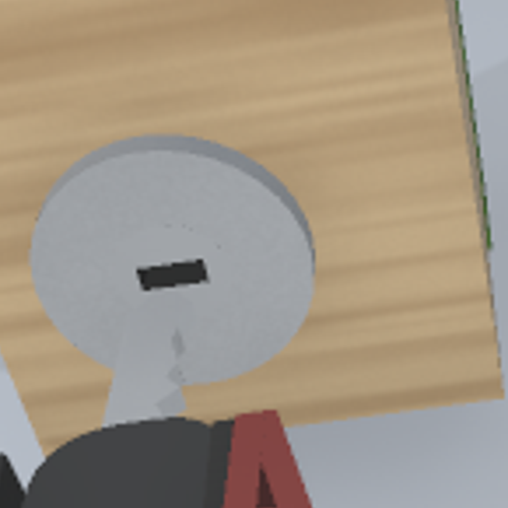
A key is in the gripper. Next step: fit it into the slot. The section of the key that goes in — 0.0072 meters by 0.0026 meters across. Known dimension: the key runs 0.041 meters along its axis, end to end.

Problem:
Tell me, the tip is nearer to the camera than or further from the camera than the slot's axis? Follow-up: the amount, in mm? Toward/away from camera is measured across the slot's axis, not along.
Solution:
nearer, 3.1 mm
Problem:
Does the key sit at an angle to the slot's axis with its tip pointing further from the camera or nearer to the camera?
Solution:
further
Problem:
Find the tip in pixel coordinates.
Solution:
[168, 301]
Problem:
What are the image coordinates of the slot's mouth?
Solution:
[172, 275]
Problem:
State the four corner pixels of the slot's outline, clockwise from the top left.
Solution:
[135, 268], [203, 258], [209, 281], [143, 291]
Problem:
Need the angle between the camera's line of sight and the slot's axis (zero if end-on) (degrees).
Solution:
35°
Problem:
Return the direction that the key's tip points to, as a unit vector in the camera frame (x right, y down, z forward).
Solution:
[0.01, -0.61, 0.79]
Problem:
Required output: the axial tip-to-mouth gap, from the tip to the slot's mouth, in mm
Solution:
9.2 mm
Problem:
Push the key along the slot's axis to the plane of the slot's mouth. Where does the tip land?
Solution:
[177, 252]
